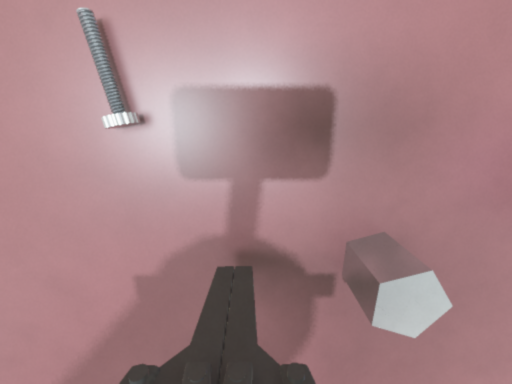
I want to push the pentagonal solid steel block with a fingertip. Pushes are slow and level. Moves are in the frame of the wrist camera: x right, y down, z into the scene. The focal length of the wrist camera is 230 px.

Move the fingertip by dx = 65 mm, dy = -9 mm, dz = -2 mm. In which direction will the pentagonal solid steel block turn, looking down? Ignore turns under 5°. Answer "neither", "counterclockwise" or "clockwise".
clockwise

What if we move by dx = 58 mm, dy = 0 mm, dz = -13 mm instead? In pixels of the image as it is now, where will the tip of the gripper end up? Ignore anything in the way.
(369, 288)

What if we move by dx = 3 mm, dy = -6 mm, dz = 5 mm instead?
(241, 261)

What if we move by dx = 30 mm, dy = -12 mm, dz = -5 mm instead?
(299, 255)

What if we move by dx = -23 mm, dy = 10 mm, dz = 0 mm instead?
(186, 298)

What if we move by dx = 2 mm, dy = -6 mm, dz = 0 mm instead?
(239, 264)
